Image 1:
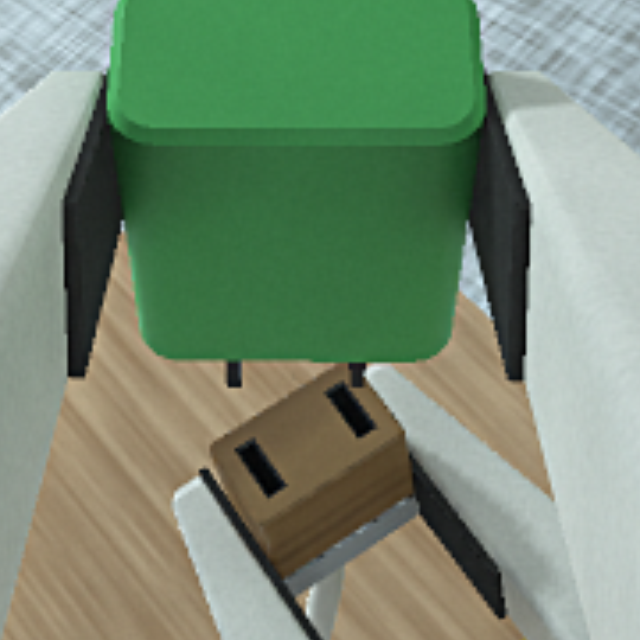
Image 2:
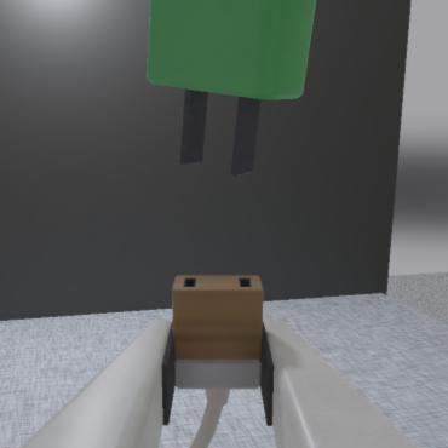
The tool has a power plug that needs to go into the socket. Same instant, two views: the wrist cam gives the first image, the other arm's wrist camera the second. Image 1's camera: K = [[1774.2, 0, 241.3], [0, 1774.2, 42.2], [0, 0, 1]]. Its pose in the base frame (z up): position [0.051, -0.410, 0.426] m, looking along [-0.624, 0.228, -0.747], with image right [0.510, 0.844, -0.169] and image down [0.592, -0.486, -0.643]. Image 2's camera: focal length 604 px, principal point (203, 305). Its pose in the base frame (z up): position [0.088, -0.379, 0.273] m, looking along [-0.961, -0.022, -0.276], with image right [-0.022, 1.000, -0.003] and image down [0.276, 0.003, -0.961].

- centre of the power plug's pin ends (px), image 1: (295, 361)
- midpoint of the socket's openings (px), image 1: (305, 438)
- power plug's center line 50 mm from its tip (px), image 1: (295, 82)
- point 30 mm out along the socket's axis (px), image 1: (272, 313)
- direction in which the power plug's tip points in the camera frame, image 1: [0.02, 0.60, 0.80]
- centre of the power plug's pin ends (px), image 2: (215, 169)
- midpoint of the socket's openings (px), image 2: (217, 282)
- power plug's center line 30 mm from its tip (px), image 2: (230, 11)
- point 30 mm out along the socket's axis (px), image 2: (217, 148)
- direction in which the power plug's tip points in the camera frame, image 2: [-0.08, 0.91, 0.40]
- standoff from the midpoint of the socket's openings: 26.1 mm
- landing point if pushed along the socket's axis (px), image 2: (216, 287)
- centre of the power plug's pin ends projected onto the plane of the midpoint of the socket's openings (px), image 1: (322, 466)
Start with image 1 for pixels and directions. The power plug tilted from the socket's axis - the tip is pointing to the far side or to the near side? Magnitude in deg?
far side, 3°
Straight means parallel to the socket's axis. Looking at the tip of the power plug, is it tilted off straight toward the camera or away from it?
Away
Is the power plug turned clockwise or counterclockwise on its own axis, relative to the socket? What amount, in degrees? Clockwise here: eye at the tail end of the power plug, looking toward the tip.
clockwise, 33°
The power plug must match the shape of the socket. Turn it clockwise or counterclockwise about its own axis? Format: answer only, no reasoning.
counterclockwise
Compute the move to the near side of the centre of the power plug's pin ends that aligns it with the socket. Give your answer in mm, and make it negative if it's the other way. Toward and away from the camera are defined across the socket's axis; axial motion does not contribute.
-4.0
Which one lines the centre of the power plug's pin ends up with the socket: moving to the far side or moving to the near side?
far side
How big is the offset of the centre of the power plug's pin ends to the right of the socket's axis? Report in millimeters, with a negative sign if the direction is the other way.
1.1
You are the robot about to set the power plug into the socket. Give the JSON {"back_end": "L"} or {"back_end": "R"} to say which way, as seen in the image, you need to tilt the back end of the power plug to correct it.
{"back_end": "L"}
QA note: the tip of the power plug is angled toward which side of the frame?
Left
